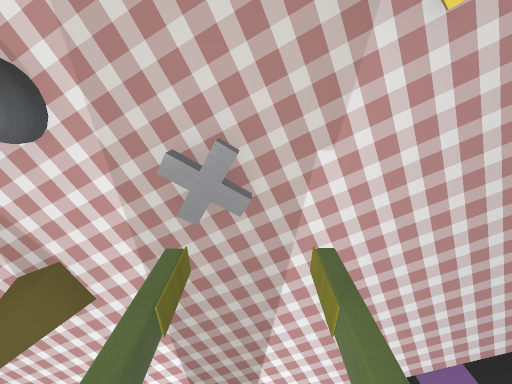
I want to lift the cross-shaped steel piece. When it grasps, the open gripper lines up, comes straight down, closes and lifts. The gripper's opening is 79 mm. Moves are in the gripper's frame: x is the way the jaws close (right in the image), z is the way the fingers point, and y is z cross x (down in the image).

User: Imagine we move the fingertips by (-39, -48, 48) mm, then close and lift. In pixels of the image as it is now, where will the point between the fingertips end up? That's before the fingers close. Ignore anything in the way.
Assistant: (200, 166)

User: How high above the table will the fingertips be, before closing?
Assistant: 6 mm

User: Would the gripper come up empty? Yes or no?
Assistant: No
